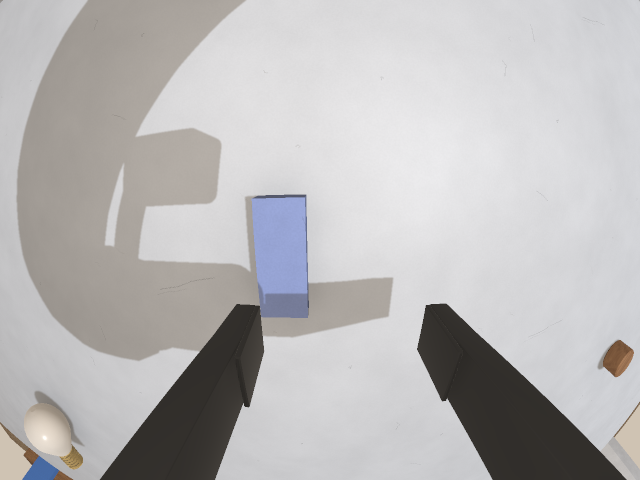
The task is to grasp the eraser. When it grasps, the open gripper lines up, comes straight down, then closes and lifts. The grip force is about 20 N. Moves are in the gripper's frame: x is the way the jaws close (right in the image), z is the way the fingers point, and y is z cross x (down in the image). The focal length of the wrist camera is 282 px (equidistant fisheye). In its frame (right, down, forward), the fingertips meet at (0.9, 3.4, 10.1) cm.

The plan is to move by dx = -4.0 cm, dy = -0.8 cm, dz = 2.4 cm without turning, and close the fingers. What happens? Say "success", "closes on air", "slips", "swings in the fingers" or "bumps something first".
success
